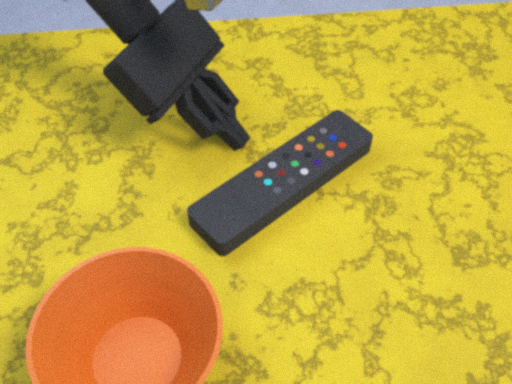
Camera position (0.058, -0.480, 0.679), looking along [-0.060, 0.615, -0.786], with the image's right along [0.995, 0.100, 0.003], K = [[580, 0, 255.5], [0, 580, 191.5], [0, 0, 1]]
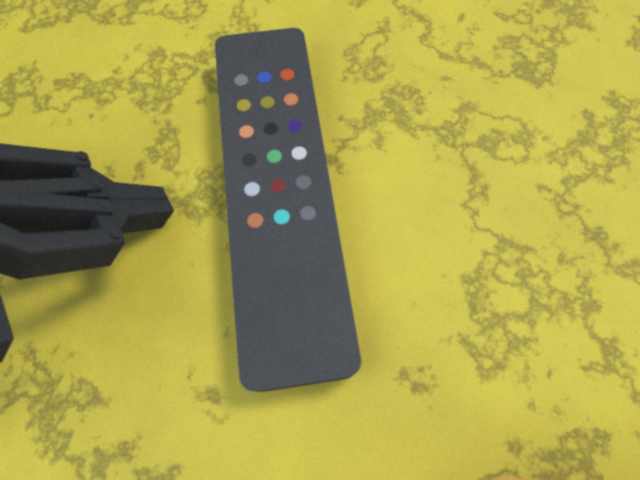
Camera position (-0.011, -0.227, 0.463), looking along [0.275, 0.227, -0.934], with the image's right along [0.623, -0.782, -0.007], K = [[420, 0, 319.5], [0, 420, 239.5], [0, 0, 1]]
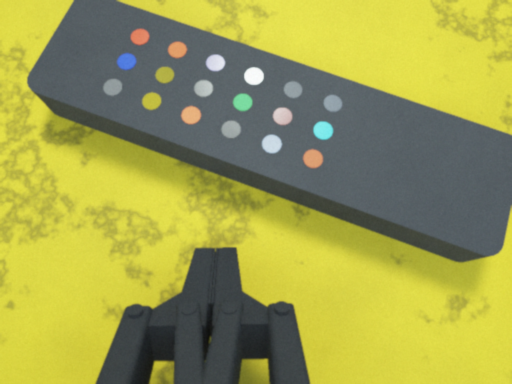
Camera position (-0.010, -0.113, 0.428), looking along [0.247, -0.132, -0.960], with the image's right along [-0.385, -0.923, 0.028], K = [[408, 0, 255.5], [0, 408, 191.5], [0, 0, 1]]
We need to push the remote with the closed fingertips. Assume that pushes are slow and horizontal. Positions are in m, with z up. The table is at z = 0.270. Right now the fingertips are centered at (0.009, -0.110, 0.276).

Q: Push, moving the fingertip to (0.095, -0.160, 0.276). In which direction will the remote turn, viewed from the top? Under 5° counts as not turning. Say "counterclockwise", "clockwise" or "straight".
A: clockwise

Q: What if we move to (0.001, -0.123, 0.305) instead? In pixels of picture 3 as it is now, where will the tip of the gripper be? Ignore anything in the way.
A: (261, 258)

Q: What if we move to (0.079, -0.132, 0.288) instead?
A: (203, 70)
